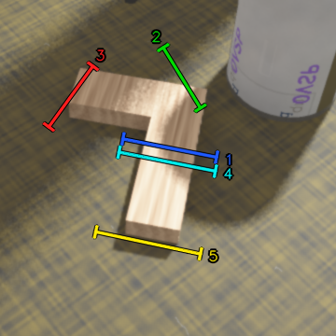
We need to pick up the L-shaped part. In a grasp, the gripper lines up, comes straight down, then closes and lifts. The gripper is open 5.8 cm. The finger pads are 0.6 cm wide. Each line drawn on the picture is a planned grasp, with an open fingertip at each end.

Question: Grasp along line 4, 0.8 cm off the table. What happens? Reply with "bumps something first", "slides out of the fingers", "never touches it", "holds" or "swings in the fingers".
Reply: holds
